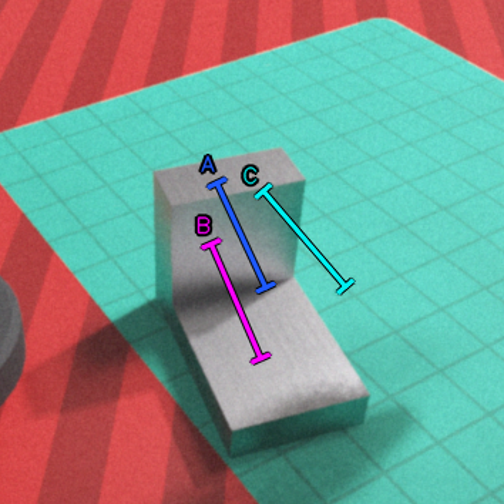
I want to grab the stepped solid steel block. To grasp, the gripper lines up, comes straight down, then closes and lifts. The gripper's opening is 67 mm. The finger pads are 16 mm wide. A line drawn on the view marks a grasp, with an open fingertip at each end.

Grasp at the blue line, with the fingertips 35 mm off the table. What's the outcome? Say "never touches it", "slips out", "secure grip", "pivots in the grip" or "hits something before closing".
secure grip
